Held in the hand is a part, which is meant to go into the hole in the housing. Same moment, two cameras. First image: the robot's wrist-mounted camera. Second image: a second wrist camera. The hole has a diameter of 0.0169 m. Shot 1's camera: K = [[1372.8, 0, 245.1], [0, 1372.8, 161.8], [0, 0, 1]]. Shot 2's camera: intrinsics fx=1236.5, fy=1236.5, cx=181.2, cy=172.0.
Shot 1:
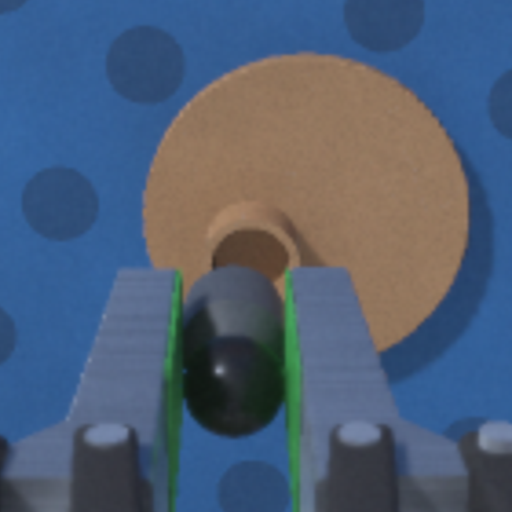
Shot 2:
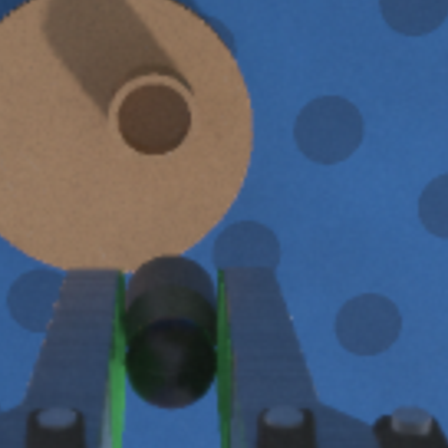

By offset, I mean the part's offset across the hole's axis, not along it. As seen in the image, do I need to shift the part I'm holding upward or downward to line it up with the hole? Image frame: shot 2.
upward
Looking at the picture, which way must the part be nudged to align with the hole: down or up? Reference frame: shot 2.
Up
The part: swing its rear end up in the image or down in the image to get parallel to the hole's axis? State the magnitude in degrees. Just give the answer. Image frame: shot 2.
0°
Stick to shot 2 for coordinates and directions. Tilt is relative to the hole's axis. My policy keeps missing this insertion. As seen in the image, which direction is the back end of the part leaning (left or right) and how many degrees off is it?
Left, 2 degrees
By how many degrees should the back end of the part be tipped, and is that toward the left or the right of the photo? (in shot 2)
2°, toward the right.
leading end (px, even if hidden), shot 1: (233, 312)
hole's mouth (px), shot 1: (250, 265)
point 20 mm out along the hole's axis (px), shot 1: (248, 299)
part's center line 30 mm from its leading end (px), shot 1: (233, 392)
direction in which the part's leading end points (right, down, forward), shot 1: [-0.01, -0.27, 0.96]
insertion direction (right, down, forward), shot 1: [0.03, -0.27, 0.96]
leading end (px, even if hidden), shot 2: (170, 297)
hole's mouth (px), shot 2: (154, 119)
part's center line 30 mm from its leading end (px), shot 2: (171, 367)
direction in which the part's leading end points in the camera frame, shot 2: [-0.01, -0.27, 0.96]
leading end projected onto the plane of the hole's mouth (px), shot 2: (159, 189)
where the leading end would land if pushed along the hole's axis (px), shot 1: (245, 190)
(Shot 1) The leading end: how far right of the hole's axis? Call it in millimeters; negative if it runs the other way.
-2.5
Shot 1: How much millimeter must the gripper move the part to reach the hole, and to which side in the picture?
2.5 mm to the right
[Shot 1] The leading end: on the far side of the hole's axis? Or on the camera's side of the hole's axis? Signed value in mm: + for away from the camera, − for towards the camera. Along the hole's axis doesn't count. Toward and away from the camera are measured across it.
-16.4
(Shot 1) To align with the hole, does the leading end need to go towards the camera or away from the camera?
away
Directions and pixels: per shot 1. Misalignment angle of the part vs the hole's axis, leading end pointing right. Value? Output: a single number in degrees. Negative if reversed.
-2
